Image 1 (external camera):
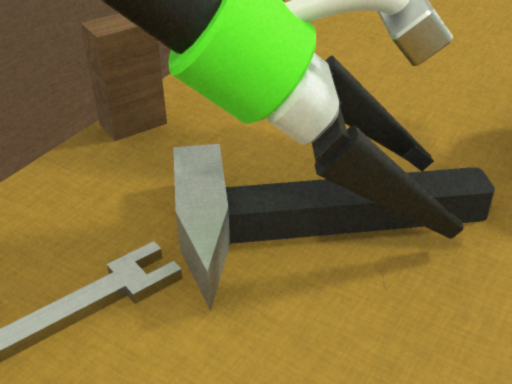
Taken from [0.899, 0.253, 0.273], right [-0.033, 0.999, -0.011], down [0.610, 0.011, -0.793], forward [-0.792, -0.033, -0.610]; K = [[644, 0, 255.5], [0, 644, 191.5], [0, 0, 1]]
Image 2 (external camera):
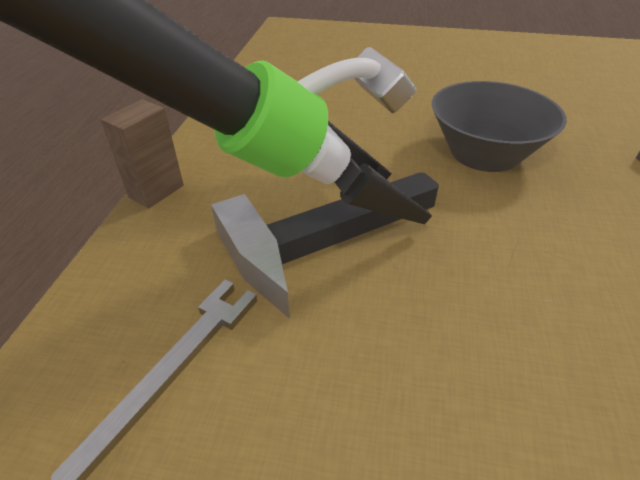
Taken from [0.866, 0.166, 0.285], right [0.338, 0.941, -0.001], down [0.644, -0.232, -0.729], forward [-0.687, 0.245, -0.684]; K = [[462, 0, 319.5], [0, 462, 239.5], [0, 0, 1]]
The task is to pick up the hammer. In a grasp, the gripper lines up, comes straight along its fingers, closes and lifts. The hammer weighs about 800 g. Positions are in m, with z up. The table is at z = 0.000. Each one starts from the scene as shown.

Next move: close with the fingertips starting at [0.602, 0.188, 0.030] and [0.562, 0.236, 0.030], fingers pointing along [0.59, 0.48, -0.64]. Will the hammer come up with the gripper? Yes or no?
No

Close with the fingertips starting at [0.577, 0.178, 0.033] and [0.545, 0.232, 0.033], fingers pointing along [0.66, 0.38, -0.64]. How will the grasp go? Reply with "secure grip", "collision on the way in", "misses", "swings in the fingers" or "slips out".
slips out
